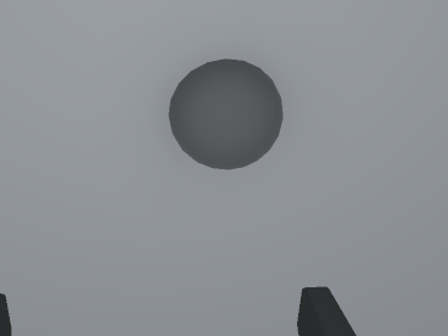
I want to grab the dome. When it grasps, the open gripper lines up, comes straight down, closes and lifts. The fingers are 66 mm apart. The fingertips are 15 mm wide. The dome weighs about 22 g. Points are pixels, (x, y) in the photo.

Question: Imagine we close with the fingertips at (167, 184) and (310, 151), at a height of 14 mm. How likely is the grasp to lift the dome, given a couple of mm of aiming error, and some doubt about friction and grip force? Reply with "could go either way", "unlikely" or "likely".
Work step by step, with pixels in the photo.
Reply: Way in: clear.
The fingers overlap it by 8 mm from their tips.
They meet a corner or a slope.
That's too steep for friction to hold.
Answer: unlikely
